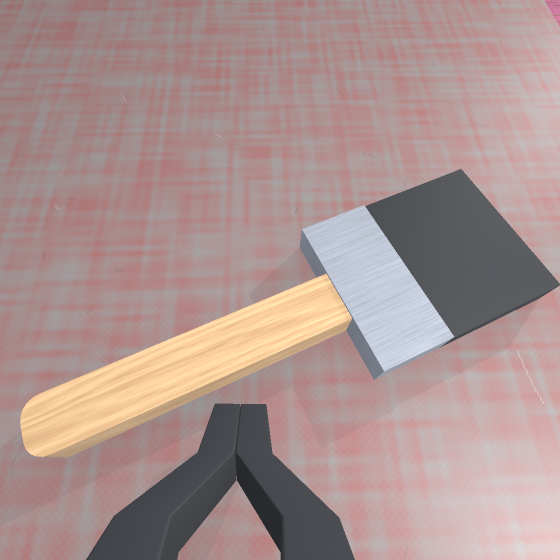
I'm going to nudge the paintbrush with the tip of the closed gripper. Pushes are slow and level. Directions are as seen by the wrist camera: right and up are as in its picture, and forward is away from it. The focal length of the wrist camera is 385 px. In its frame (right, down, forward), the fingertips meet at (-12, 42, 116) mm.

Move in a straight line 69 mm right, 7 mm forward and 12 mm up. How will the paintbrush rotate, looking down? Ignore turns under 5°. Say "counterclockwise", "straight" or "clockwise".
straight
